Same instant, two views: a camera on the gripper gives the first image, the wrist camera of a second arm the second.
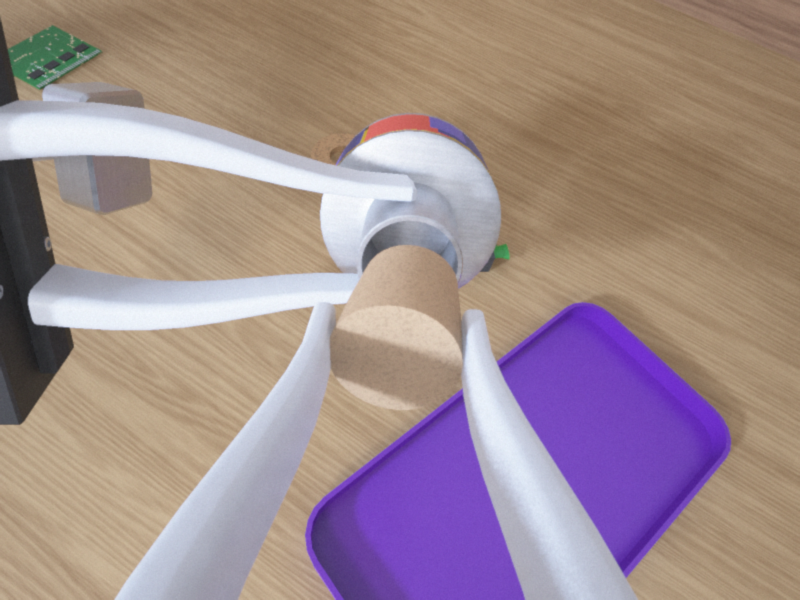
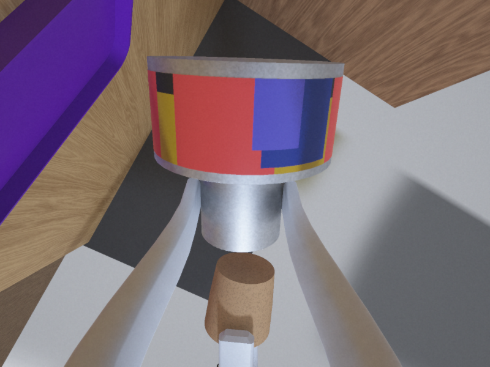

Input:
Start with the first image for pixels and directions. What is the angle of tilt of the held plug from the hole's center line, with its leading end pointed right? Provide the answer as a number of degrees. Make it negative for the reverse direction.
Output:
6
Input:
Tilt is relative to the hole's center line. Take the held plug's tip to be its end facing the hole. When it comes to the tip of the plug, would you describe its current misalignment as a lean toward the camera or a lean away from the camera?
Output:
Toward
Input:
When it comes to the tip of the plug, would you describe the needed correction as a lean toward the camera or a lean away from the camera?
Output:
Away
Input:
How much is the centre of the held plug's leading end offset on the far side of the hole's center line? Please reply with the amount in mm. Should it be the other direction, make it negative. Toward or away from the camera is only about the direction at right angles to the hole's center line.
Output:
-2.9
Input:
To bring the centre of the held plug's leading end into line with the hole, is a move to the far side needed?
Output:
Yes
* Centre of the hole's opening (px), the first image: (409, 266)
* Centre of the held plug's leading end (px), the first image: (410, 287)
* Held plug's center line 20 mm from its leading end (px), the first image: (400, 329)
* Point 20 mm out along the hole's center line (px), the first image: (408, 296)
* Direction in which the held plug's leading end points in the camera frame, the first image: [0.14, -0.57, 0.81]
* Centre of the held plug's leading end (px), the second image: (245, 266)
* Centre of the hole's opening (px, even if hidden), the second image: (240, 230)
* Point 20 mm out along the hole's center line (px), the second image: (239, 267)
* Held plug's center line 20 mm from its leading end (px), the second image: (240, 303)
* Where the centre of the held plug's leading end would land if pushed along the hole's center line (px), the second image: (247, 230)
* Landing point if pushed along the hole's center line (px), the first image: (410, 258)
